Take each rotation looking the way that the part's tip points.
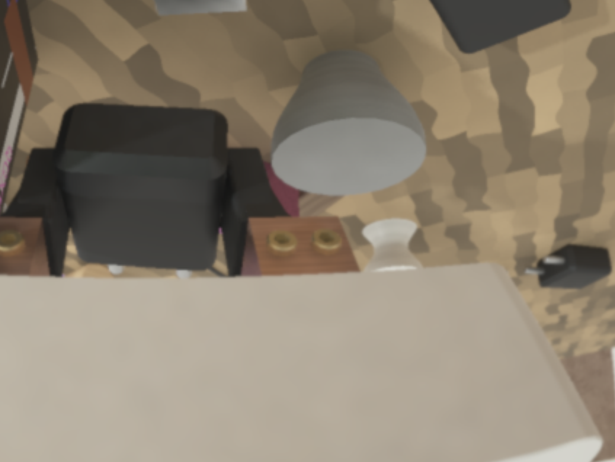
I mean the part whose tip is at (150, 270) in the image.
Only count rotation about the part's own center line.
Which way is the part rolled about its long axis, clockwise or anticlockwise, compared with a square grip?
clockwise
